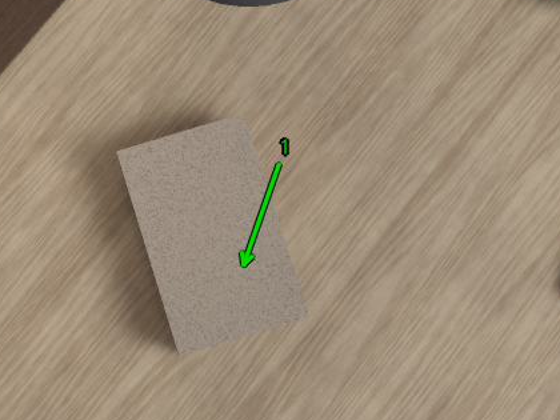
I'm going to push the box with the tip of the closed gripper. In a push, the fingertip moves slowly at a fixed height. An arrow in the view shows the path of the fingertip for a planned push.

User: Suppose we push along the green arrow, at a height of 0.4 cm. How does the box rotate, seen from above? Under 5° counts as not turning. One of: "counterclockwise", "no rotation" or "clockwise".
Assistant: clockwise
